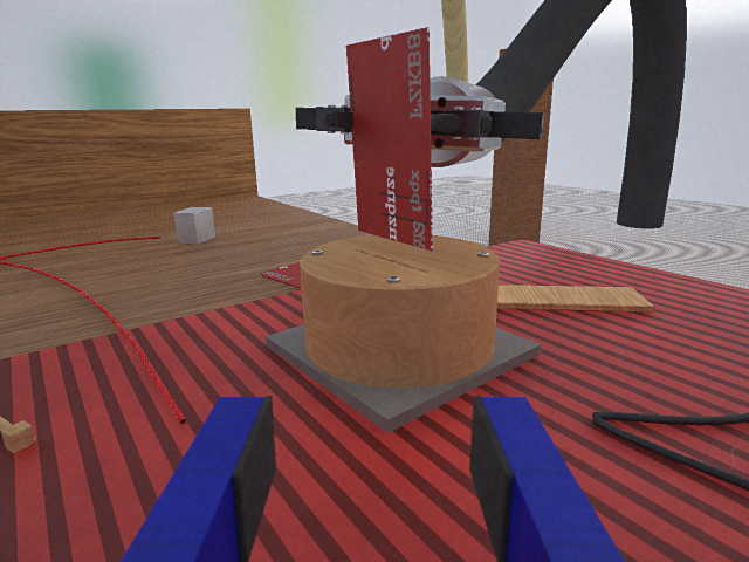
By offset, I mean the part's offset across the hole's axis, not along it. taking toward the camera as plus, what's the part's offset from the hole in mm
+9 mm
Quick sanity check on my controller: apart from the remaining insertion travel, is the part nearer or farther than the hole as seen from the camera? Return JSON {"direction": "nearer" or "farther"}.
{"direction": "nearer"}
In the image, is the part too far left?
No
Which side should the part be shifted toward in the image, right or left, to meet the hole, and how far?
Left, 2 mm
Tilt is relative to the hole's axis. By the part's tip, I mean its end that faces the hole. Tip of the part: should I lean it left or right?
Left.
